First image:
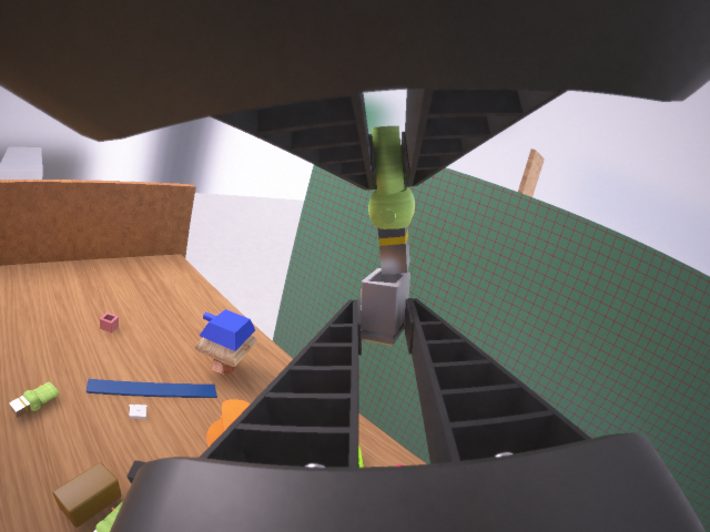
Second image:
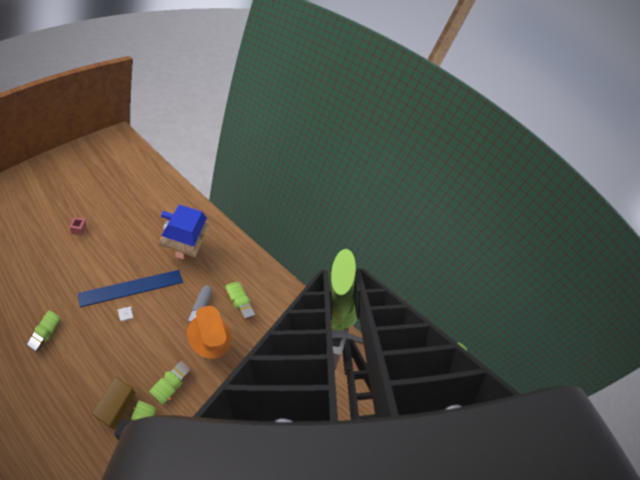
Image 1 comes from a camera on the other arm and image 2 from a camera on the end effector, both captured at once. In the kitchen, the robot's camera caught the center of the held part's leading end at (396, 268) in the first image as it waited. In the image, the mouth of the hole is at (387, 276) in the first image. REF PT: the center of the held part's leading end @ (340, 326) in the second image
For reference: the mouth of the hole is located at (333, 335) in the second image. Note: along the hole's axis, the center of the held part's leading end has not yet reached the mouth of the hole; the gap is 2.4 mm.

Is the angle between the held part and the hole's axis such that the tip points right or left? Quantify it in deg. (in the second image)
Right, 5°
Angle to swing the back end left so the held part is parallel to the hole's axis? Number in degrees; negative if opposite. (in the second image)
-5
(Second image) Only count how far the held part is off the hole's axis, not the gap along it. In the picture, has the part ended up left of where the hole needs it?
No
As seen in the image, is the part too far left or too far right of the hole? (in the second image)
Too far right
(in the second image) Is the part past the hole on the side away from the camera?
Yes
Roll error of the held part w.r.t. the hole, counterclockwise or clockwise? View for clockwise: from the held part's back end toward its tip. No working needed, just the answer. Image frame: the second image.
Counterclockwise
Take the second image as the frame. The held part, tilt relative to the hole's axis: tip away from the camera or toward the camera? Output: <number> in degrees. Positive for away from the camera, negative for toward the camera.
6
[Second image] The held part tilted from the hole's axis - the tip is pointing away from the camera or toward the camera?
Away
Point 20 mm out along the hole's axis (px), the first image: (389, 223)
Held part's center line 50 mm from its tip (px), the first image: (386, 134)
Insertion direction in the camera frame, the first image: [-0.03, 0.96, 0.28]
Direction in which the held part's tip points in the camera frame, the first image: [0.10, 0.94, 0.34]
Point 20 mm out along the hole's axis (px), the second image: (338, 316)
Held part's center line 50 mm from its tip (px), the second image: (343, 274)
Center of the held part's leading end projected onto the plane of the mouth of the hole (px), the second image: (339, 329)
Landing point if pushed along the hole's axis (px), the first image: (396, 274)
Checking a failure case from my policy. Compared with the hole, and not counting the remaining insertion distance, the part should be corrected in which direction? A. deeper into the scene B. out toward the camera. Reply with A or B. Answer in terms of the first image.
B
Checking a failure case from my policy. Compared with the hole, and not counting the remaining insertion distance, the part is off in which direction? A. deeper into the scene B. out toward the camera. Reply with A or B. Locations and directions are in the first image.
A
